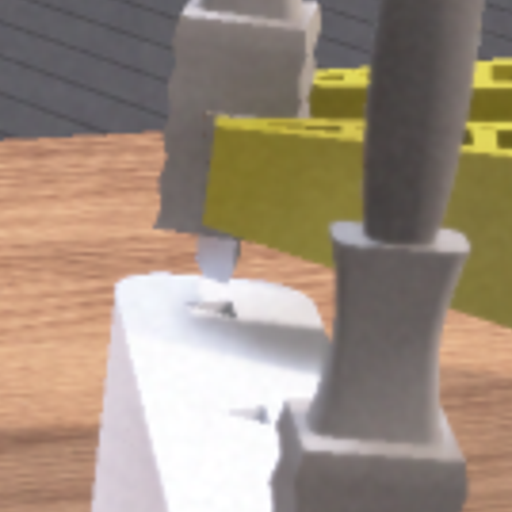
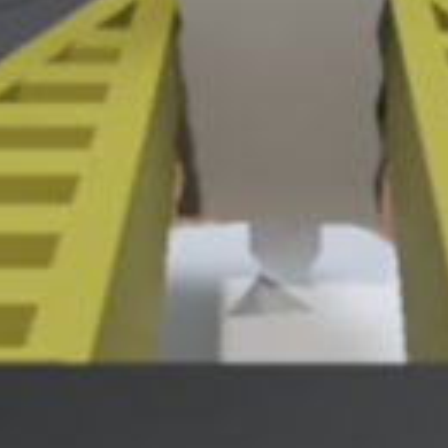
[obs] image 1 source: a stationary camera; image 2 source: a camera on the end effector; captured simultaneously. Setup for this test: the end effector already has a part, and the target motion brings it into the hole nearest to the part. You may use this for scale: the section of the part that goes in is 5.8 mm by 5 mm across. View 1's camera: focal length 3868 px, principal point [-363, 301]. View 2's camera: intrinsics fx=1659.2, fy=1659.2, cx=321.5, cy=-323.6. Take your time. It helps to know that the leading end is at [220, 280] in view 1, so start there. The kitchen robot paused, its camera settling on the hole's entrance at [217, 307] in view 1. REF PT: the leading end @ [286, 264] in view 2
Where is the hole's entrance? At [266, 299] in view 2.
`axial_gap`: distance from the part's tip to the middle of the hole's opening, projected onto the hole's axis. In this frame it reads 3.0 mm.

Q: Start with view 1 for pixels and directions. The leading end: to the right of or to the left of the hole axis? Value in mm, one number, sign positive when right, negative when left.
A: 0

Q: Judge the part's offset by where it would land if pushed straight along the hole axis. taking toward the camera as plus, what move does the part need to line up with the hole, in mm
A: +2 mm

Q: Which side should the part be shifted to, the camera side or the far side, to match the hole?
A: The camera side, 2 mm.

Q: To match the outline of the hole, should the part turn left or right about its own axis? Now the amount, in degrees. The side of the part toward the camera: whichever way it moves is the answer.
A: Right, 14°

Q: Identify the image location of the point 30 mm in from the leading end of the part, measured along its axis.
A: [246, 44]

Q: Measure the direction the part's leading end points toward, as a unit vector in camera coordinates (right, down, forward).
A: [-0.05, 0.94, 0.33]

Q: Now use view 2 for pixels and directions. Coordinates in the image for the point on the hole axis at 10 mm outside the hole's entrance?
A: [267, 181]

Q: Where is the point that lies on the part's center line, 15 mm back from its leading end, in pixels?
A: [287, 84]

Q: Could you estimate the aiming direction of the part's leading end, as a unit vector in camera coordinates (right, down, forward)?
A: [-0.01, 0.99, 0.17]

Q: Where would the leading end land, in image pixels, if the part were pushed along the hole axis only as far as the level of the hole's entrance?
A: [286, 300]

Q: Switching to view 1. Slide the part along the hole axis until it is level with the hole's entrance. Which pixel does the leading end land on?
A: [218, 303]

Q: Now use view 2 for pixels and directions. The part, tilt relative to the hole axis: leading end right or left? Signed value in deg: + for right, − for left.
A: 0

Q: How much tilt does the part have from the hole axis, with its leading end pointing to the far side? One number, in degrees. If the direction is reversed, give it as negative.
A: -1

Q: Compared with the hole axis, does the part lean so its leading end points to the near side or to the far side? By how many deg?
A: Near side, 1°
